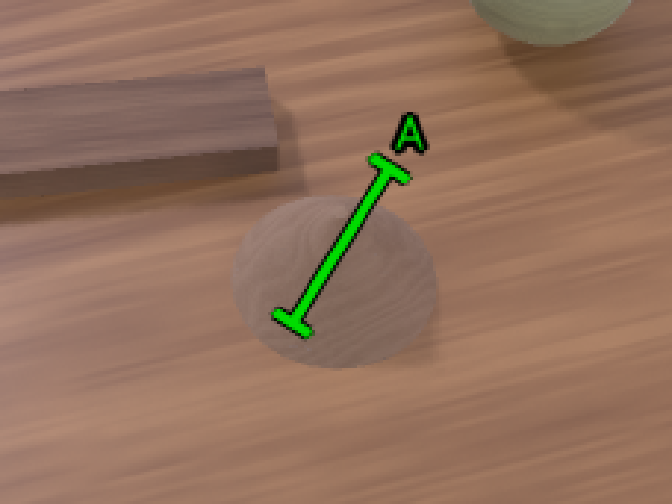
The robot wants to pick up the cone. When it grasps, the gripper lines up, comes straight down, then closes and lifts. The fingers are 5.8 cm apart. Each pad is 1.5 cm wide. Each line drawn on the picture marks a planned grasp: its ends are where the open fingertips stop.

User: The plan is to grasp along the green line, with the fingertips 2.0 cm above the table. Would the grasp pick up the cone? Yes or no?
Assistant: No
